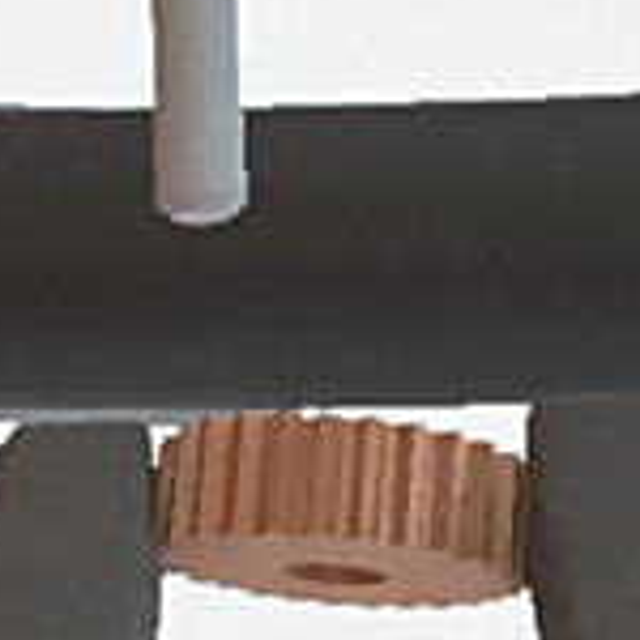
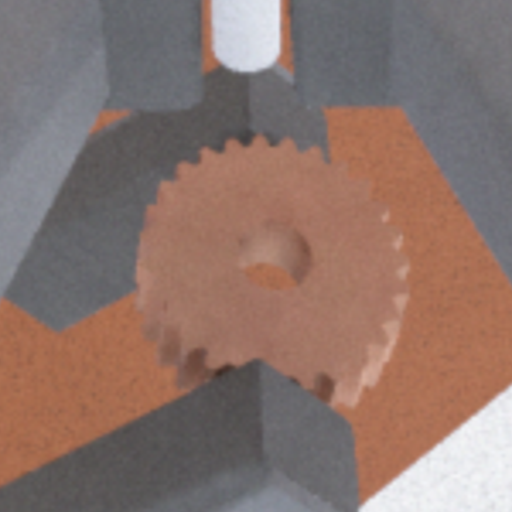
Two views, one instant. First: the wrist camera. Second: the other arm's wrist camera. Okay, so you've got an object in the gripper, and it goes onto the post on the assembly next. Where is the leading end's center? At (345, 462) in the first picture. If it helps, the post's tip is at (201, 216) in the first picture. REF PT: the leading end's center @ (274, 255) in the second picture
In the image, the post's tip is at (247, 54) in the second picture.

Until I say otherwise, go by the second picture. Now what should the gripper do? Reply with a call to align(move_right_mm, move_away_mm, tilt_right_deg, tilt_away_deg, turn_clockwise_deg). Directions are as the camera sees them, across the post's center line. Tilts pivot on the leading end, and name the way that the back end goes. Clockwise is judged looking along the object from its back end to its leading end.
align(-1.8, 8.4, 7, -7, 0)
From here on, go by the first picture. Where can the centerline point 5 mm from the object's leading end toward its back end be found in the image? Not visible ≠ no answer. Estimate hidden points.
(338, 539)
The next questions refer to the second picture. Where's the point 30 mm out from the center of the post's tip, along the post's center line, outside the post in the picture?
(255, 272)
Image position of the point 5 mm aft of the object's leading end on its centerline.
(268, 284)
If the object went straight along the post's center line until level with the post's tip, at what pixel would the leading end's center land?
(271, 133)
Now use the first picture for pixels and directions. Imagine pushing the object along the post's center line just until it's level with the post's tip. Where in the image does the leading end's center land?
(334, 216)
